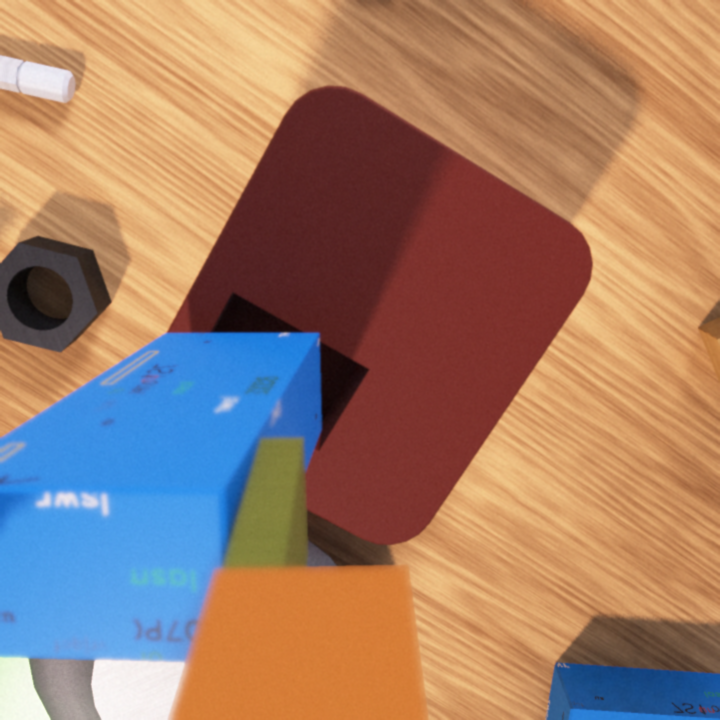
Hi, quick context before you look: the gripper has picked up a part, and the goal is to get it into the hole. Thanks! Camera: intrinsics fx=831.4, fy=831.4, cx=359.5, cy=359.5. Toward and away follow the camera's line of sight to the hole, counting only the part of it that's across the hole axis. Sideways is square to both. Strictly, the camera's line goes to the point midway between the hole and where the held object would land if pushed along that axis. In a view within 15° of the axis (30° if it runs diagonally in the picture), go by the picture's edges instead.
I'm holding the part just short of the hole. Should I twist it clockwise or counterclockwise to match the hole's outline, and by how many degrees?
Clockwise, 31 degrees.

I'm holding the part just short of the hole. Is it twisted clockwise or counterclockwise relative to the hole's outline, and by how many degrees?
Counterclockwise, 31 degrees.

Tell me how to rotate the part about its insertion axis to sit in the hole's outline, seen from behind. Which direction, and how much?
Clockwise, 31 degrees

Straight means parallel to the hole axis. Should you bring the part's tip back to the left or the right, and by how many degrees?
The left, 5°

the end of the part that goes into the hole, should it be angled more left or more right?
left

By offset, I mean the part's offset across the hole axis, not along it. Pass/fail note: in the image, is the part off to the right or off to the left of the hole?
Off to the left

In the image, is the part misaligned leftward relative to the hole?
Yes

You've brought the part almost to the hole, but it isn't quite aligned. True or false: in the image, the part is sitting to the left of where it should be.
True
